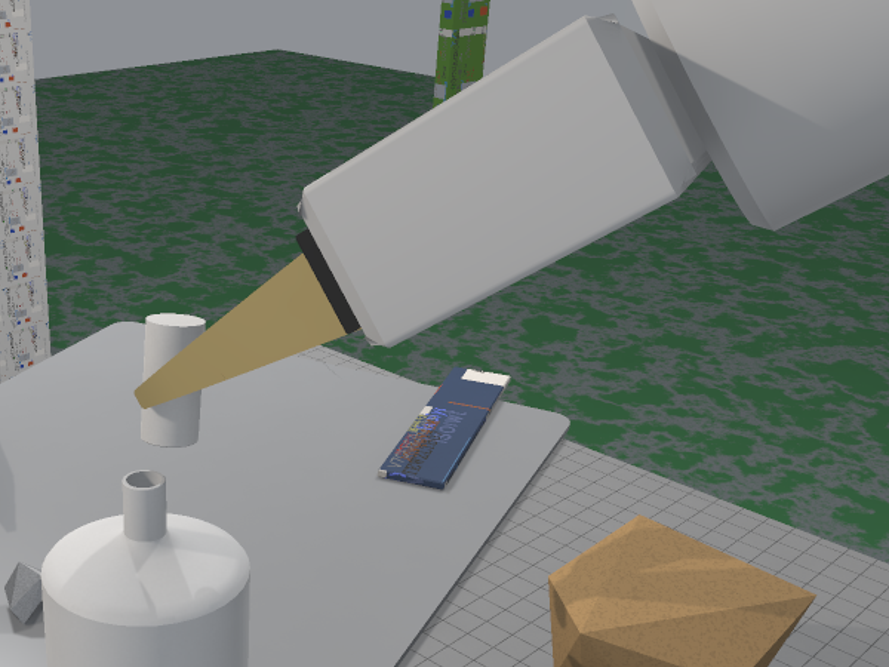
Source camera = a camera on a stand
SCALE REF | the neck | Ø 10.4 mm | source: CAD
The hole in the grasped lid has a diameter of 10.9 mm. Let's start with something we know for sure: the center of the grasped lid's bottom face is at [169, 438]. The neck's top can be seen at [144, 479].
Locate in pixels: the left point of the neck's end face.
[122, 479]
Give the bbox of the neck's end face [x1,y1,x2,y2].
[122, 469, 165, 489]
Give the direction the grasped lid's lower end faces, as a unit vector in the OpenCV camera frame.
[-0.07, 0.95, 0.30]
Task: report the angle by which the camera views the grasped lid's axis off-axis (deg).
72°
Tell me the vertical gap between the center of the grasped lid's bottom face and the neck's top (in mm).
4 mm
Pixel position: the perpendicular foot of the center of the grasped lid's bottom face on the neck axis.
[143, 463]
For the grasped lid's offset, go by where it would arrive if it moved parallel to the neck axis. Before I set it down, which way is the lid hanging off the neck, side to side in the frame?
Right
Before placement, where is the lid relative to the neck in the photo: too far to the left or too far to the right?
It's too far to the right.
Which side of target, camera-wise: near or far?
Far.
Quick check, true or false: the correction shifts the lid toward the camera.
True
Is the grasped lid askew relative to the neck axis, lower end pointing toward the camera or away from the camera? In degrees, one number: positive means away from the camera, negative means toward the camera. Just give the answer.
-8
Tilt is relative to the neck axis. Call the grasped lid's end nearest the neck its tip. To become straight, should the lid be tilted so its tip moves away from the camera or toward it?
It should be tilted so its tip moves away from the camera.
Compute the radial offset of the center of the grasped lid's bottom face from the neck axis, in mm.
14 mm
